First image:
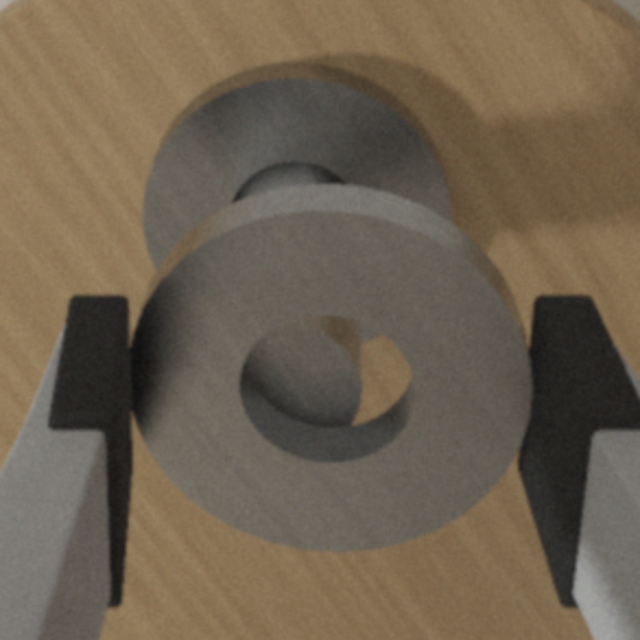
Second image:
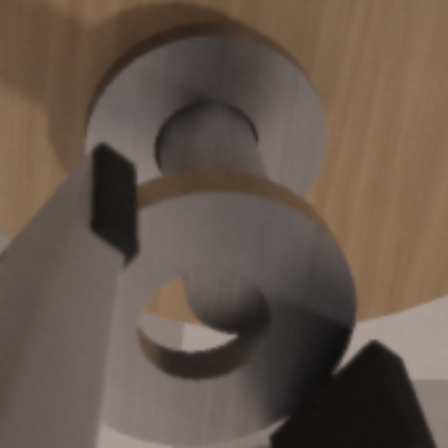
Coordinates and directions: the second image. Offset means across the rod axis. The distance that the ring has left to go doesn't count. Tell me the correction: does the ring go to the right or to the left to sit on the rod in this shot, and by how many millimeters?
To the right, 6.1 millimeters

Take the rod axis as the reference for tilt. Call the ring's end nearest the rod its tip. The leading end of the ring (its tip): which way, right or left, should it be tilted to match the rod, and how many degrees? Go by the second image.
Right, 2°

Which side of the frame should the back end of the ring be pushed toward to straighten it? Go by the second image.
Left
